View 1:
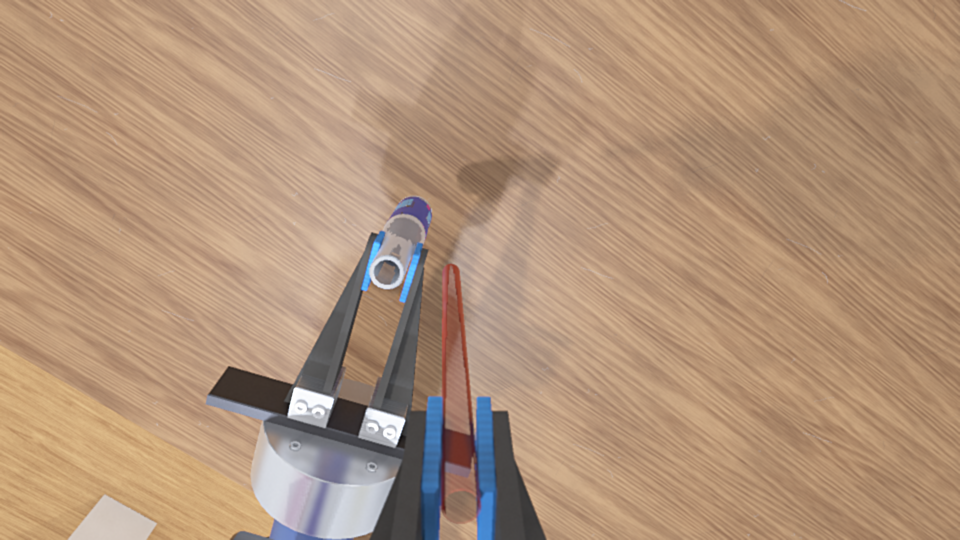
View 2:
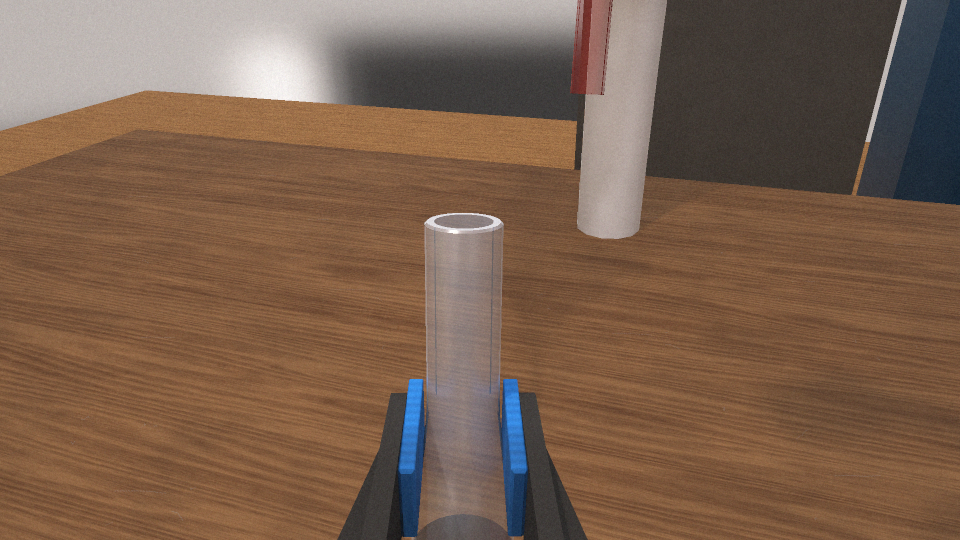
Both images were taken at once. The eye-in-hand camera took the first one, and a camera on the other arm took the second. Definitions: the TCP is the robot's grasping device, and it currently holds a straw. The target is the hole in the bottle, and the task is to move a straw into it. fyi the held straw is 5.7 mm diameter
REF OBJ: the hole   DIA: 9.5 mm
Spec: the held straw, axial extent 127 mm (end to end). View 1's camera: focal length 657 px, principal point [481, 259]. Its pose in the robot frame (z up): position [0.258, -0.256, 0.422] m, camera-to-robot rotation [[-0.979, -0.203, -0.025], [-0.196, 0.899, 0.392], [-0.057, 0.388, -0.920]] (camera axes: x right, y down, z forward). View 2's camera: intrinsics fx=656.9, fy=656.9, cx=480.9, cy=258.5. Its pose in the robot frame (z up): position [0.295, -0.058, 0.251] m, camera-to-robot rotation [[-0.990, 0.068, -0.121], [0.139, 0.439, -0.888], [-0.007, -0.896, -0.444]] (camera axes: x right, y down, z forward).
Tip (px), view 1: [451, 272]
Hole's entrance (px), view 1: [386, 272]
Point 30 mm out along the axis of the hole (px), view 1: [374, 298]
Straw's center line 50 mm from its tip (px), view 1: [453, 323]
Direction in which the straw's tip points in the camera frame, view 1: [-0.06, -0.24, 0.97]
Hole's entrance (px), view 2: [464, 221]
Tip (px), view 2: [587, 93]
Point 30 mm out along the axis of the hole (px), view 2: [464, 20]
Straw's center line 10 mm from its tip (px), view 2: [592, 31]
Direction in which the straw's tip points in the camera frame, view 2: [-0.05, 0.96, 0.27]
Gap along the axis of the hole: 19.2 mm
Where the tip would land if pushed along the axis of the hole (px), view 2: [580, 205]
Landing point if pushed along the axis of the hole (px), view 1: [452, 257]
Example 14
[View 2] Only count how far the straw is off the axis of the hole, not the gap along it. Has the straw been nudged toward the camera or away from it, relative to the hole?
Away from it
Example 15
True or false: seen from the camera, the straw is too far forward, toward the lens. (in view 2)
False
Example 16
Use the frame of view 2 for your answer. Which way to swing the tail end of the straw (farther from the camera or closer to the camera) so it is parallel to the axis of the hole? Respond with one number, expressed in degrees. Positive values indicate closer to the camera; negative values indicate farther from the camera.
1
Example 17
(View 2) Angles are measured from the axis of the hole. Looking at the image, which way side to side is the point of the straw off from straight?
Left
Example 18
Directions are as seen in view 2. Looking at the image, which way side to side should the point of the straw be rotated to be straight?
Right
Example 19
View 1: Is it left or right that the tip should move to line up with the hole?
Left
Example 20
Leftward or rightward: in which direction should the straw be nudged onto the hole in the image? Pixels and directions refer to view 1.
Leftward
